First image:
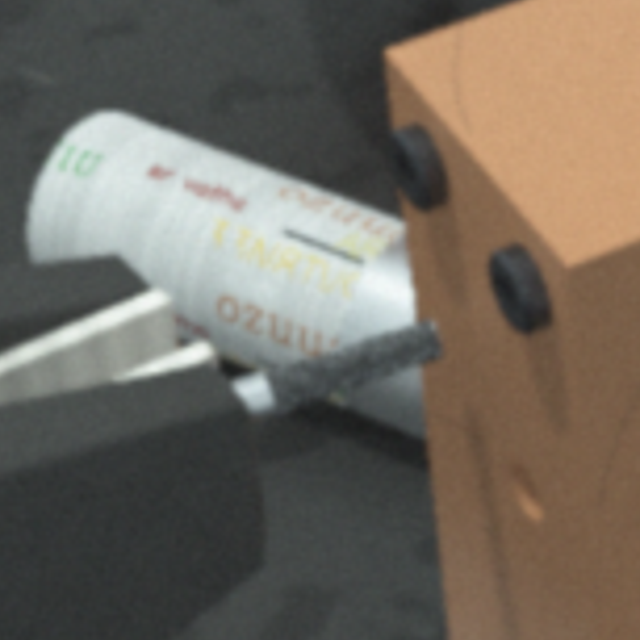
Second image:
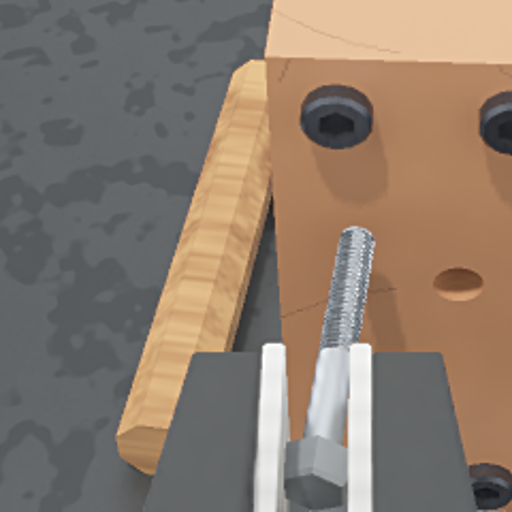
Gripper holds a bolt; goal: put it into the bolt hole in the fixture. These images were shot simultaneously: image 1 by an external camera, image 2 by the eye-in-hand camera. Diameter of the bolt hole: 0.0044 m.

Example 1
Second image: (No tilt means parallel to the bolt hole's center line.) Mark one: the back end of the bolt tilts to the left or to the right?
left
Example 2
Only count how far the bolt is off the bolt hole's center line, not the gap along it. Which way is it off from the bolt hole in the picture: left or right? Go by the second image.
Left
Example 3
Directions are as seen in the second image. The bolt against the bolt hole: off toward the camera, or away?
toward the camera
